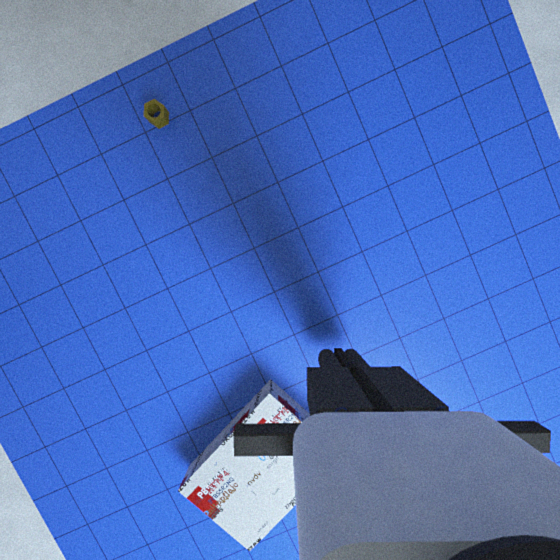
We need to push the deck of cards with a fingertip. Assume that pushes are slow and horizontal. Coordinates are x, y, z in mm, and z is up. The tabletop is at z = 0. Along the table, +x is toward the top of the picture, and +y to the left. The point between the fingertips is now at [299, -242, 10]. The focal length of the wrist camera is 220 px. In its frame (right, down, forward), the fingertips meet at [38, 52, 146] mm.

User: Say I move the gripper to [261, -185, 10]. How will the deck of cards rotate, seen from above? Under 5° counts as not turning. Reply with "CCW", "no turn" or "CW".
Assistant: CCW

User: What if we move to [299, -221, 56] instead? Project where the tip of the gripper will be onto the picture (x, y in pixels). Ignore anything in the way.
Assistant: [319, 398]

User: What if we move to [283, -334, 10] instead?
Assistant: [475, 380]

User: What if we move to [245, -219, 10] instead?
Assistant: [303, 435]

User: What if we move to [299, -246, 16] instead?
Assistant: [347, 361]
